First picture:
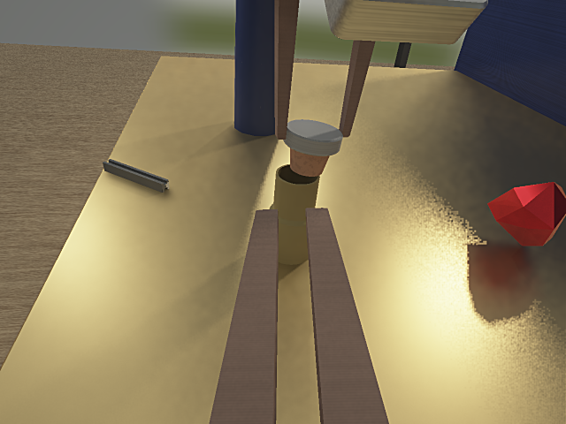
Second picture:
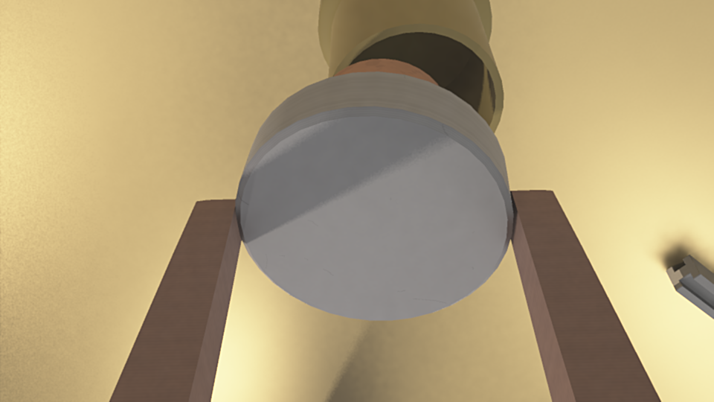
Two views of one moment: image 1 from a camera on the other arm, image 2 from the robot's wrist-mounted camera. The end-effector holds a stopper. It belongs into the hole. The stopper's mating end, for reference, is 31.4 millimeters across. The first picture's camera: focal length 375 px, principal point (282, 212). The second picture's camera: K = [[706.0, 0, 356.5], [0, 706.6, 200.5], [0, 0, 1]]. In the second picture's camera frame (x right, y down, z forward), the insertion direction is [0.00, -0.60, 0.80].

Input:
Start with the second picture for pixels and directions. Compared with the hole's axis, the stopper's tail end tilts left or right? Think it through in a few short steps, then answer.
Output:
Leading end at (382, 119)
30 mm back along its center line: (373, 219)
If it were straight, that would be at (387, 216)
The difference has a component of 14.8 px left
At about 6.23 px/mm, that's 14.8 / 6.23 = 2.4 mm
Its tail end leans asin(2.4 / 30) = 5° that way, so its leading end points right
Answer: Left
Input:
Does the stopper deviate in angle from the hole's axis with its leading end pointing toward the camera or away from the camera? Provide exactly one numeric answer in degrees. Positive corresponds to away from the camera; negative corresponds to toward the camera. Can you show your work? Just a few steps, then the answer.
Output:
Leading end at (382, 119)
30 mm back along its center line: (373, 219)
If it were straight, that would be at (387, 216)
The difference has a component of 2.0 px away from the camera
At about 4.89 px/mm, that's 2.0 / 4.89 = 0.4 mm
Its tail end leans asin(0.4 / 30) = 1° that way, so its leading end points toward the camera
Answer: -1
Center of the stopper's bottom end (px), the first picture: (306, 168)
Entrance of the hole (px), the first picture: (297, 174)
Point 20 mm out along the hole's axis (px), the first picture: (300, 151)
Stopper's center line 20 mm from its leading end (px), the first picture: (311, 145)
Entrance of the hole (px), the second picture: (414, 107)
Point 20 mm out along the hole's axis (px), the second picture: (422, 164)
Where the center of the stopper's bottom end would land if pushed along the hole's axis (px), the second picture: (381, 108)
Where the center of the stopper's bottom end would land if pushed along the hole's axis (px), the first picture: (305, 173)
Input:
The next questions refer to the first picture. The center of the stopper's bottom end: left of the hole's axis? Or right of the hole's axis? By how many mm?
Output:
Right, 6.2 mm
